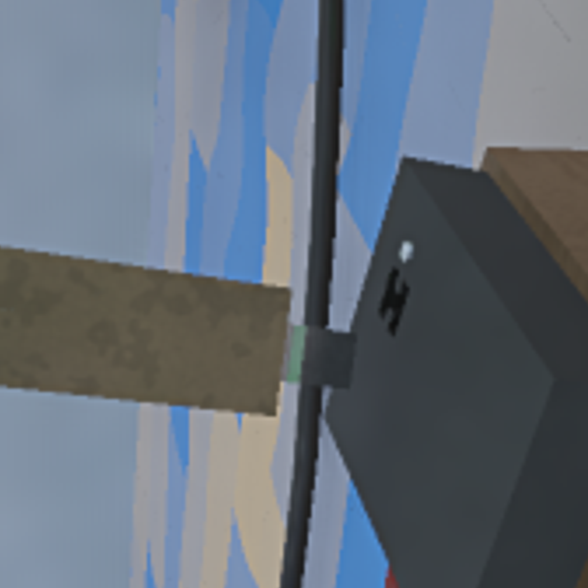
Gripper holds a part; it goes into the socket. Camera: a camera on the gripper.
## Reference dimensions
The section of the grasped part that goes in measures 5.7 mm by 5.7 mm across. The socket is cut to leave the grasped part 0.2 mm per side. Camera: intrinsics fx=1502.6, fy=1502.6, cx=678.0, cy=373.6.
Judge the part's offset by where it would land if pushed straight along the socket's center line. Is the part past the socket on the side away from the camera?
No

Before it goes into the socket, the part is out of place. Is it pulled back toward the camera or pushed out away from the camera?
Pulled back

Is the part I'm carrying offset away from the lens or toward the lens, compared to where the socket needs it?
It's offset toward the lens.

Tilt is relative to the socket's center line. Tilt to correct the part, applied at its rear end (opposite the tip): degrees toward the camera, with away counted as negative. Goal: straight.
6°

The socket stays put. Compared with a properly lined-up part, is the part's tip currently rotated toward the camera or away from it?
The tip is rotated 6° toward the camera.

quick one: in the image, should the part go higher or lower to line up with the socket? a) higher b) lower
a

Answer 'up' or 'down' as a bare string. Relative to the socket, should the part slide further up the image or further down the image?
up

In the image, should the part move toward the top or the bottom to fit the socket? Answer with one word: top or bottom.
top
